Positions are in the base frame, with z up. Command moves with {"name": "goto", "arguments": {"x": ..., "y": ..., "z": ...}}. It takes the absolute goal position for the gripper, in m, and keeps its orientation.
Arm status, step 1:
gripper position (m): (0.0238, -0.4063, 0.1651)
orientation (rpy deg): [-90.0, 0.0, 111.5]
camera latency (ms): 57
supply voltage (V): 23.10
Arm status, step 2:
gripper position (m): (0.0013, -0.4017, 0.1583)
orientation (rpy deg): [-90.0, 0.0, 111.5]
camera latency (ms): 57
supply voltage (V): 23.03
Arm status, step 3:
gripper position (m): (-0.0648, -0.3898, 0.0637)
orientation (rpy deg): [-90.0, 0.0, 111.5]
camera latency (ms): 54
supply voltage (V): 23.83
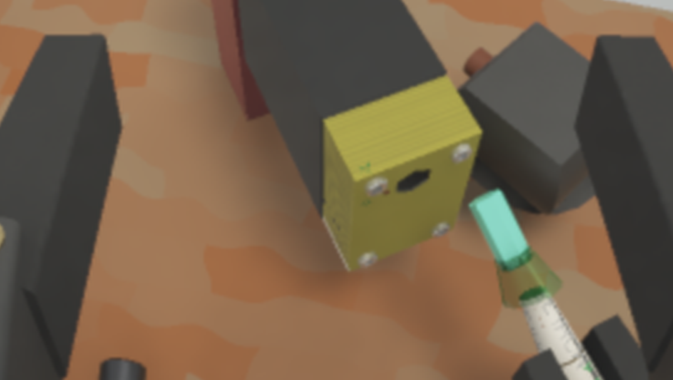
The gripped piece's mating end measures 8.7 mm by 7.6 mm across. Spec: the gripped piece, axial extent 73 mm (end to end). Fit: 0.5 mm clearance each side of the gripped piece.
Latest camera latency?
54 ms

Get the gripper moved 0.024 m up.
{"name": "goto", "arguments": {"x": -0.0648, "y": -0.3898, "z": 0.0877}}
